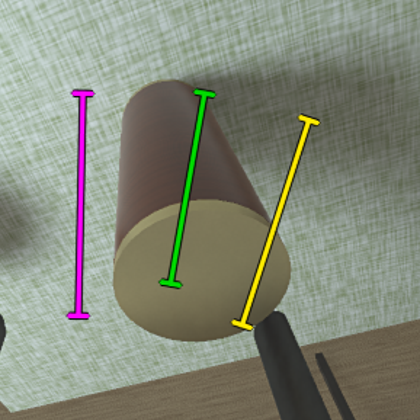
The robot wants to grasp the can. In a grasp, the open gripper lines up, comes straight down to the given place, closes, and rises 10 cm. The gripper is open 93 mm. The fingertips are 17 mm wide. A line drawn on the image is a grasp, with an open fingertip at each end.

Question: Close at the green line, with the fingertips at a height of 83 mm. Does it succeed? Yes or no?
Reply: Yes
